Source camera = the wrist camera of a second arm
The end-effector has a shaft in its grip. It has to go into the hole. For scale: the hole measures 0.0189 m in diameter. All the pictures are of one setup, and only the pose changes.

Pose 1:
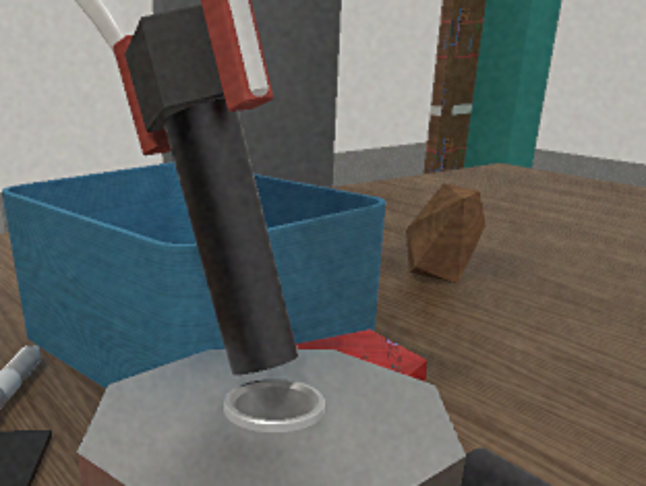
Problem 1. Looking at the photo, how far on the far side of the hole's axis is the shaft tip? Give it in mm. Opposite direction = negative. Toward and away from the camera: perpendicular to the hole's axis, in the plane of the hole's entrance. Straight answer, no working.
11.5
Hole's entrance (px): (274, 399)
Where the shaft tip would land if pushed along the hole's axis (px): (264, 379)

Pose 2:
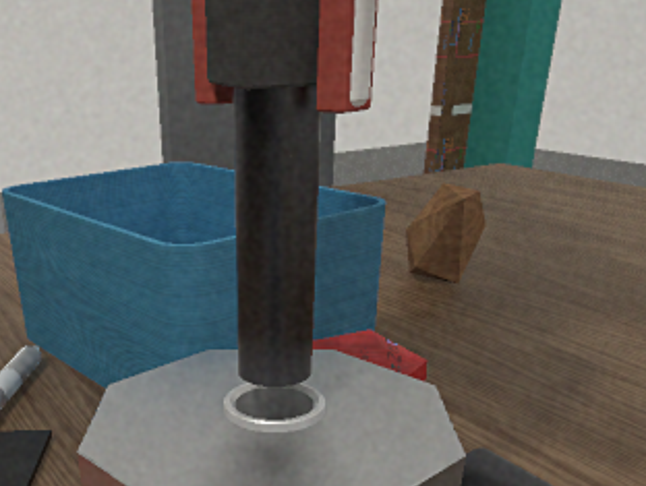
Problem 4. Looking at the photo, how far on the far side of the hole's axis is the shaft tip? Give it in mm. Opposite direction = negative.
0.0
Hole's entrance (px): (274, 399)
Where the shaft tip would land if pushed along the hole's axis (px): (274, 399)

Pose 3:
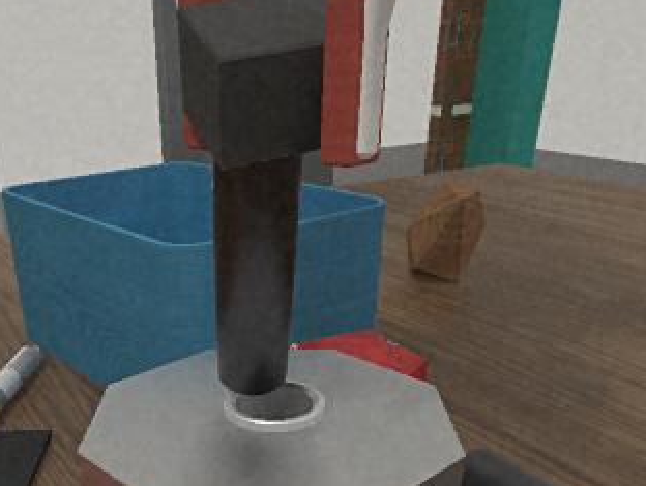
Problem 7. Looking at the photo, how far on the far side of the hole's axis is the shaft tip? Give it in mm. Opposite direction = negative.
6.9
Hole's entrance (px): (274, 399)
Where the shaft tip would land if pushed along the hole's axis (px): (252, 387)

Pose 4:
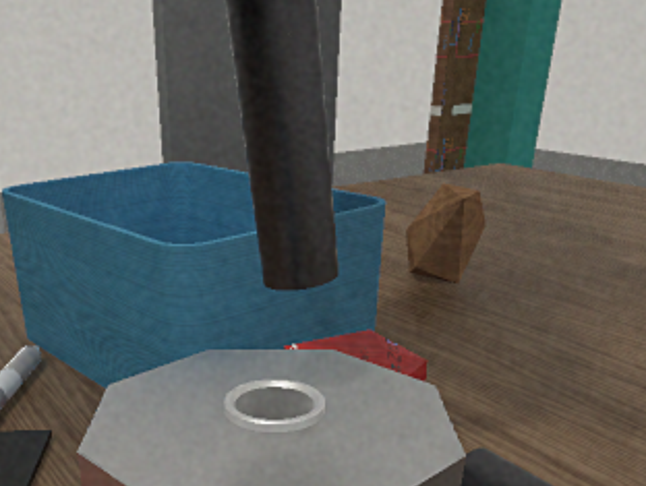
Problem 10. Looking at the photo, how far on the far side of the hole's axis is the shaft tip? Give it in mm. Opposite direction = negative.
6.9
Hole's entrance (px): (274, 399)
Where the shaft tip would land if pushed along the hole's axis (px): (297, 387)

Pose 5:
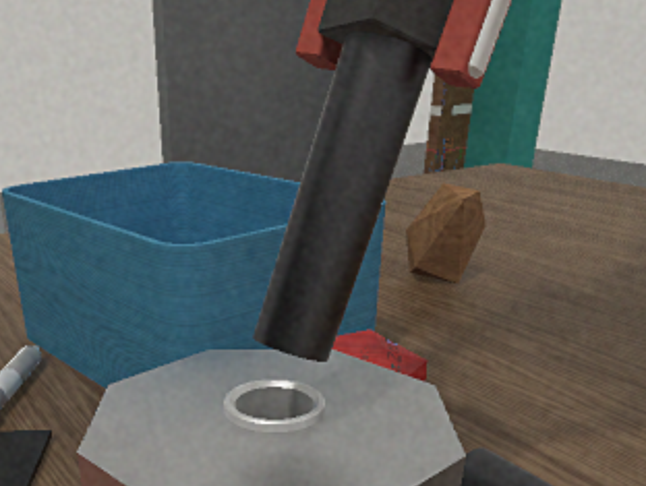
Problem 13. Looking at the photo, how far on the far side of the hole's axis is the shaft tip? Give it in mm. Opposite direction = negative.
-8.7
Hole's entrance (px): (274, 399)
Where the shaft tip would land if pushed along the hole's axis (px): (288, 416)

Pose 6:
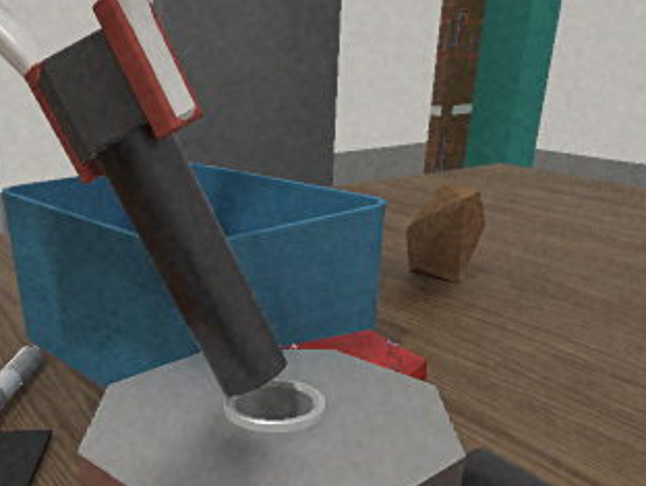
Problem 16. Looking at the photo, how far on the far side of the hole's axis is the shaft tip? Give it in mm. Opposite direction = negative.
4.2
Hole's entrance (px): (274, 399)
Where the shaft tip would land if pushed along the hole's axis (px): (255, 391)

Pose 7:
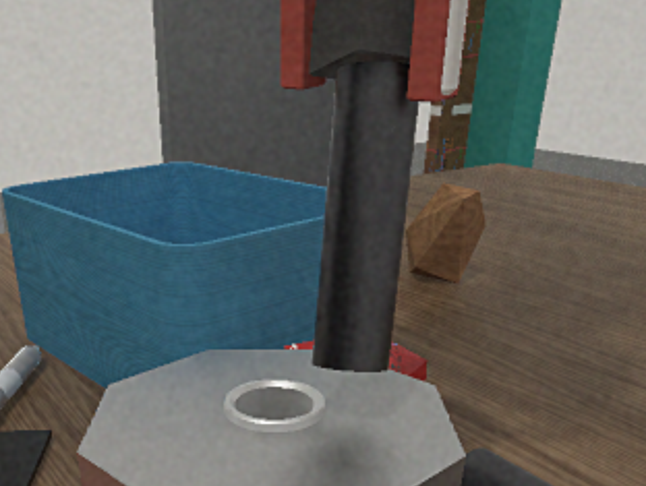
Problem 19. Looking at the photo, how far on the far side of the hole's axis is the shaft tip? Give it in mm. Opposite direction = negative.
-3.2
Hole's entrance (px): (274, 399)
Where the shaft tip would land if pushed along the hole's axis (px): (346, 407)

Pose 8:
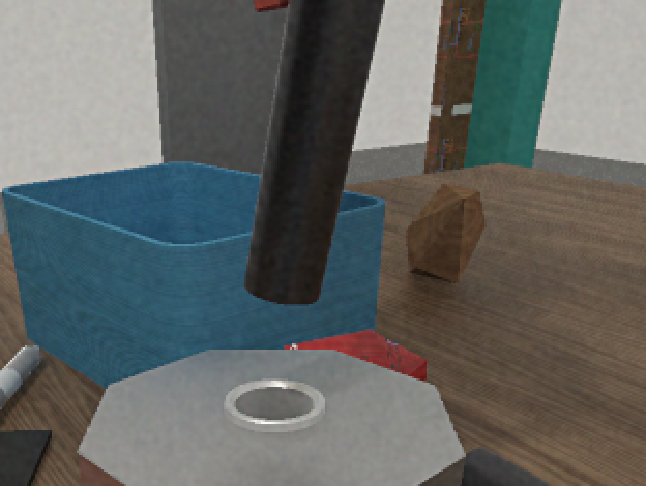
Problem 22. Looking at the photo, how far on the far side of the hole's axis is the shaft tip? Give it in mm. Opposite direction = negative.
1.5
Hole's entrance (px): (274, 399)
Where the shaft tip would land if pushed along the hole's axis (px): (279, 396)
